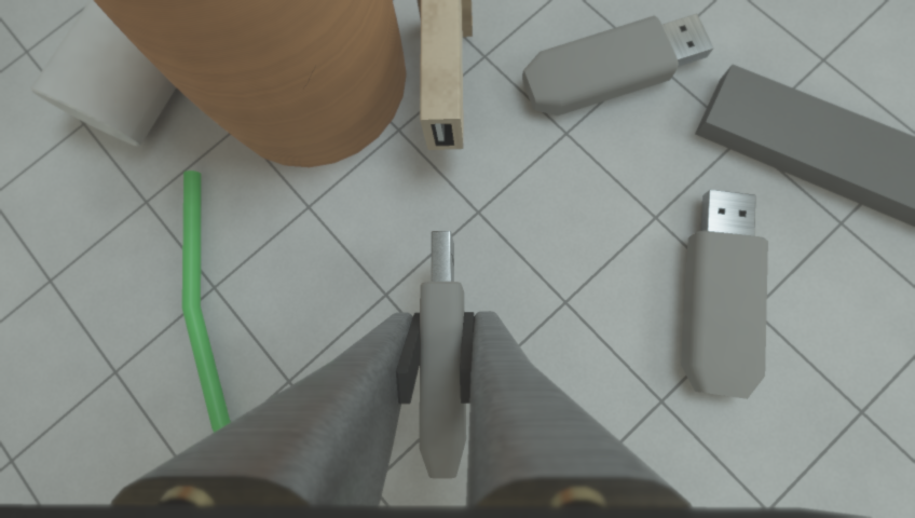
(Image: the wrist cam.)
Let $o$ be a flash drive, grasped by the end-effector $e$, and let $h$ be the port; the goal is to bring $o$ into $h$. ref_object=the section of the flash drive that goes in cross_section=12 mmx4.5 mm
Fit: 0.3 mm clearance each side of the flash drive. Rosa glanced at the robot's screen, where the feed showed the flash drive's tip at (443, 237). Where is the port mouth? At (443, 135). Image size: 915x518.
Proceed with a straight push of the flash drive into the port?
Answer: Yes. It's lined up and straight, so guide it straight in.
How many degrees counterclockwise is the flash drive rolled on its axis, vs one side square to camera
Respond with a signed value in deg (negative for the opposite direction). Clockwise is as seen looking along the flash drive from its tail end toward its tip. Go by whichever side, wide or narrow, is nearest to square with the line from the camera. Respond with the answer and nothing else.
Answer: 5
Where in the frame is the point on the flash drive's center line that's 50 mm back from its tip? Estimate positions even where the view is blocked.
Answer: (444, 460)
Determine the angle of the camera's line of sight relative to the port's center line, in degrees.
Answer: 64 degrees
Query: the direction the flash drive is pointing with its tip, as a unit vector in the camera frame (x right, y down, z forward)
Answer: [-0.01, -0.98, 0.20]
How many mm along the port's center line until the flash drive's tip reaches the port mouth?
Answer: 26.0 mm
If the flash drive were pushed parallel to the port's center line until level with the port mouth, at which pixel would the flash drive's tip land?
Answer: (442, 135)
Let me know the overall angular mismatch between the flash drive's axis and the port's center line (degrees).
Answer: 0 degrees
